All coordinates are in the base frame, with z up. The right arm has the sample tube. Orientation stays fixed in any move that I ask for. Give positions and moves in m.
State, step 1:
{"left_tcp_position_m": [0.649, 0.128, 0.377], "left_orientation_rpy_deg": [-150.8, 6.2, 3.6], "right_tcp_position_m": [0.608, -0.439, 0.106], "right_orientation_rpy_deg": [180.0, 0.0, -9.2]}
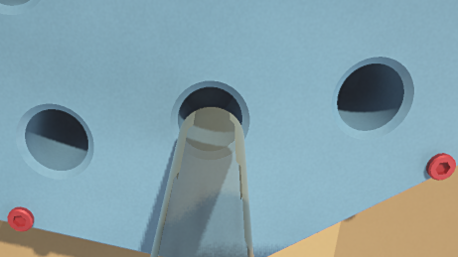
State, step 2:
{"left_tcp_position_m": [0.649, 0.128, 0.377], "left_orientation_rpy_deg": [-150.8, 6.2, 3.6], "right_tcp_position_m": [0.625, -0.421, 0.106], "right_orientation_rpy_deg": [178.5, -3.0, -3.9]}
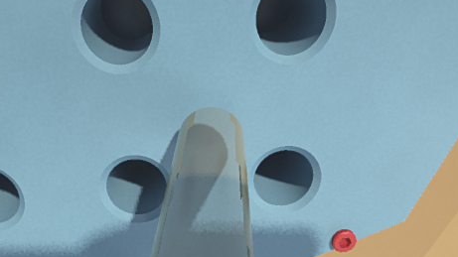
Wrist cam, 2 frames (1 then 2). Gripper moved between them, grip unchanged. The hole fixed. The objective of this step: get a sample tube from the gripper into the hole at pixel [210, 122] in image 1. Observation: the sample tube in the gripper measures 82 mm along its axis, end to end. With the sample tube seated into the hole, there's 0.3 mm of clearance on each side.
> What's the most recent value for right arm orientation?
[178.5, -3.0, -3.9]

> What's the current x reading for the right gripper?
0.625 m

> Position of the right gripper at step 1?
[0.608, -0.439, 0.106]
